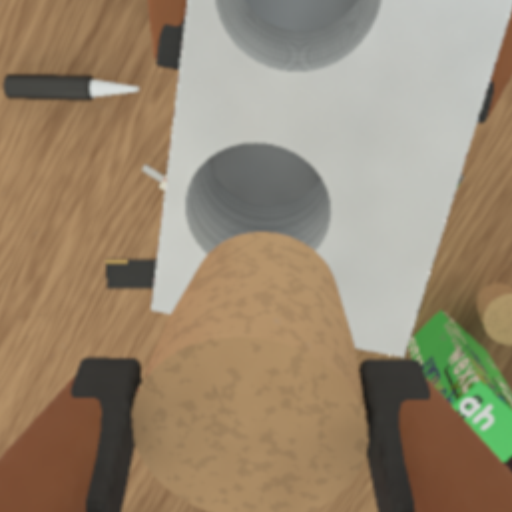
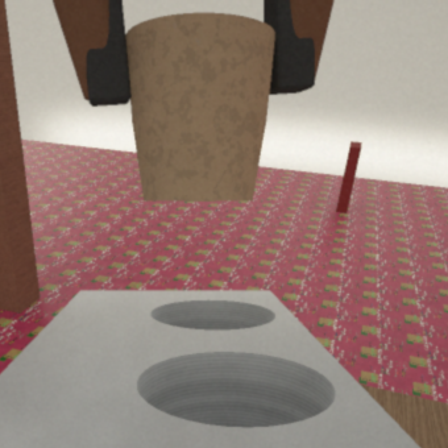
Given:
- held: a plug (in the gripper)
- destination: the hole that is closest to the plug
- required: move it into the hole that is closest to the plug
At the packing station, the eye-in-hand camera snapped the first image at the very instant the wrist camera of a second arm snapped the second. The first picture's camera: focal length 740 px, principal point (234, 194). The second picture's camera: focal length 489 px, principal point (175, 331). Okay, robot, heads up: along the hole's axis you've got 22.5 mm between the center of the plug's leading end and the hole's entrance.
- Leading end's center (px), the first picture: (264, 296)
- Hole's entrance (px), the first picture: (257, 211)
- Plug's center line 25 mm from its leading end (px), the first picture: (250, 413)
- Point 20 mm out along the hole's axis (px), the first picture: (247, 271)
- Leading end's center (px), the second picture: (197, 200)
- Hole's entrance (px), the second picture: (212, 313)
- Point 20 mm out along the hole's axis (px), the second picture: (214, 213)
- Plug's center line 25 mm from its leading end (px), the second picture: (199, 59)
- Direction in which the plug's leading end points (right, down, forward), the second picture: [0.00, 0.96, 0.27]
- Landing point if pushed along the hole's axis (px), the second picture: (196, 310)
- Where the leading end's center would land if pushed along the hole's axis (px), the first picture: (273, 225)

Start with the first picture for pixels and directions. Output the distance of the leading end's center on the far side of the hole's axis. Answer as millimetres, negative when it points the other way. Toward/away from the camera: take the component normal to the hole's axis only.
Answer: 2.2

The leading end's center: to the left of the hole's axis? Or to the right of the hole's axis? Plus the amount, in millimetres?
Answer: Right, 3.1 mm

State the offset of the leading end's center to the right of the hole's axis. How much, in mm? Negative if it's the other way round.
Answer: 3.1

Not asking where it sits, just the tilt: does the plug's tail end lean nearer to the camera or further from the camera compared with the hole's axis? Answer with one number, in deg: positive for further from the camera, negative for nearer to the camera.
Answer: 0.0

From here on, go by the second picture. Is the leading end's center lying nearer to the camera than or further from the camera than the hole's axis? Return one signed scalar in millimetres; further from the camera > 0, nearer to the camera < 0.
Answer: 1.9
